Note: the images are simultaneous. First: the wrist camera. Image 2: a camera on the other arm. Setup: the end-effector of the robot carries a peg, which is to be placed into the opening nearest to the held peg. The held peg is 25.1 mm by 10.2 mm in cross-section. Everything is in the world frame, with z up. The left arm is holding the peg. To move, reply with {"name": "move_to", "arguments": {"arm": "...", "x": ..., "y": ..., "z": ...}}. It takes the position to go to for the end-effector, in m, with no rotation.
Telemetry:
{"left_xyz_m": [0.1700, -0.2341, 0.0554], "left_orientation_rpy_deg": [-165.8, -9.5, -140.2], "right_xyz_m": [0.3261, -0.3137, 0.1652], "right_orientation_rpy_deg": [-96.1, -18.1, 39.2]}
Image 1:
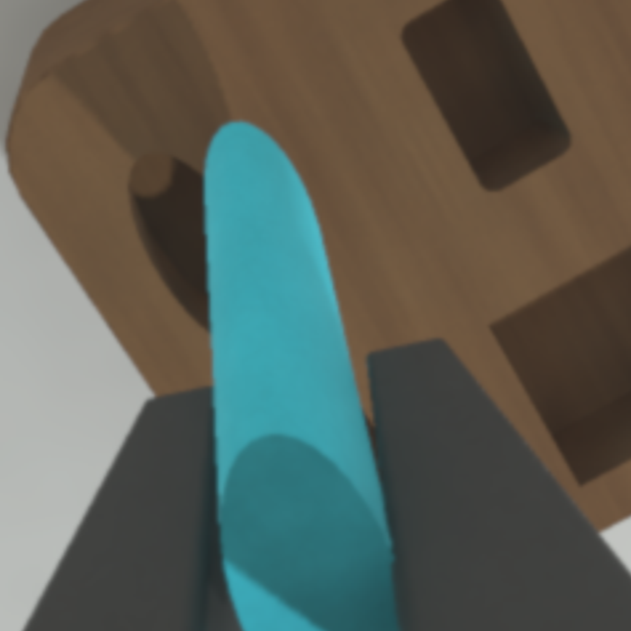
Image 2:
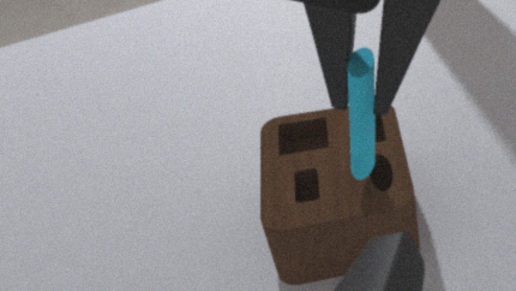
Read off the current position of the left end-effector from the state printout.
[0.1700, -0.2341, 0.0554]
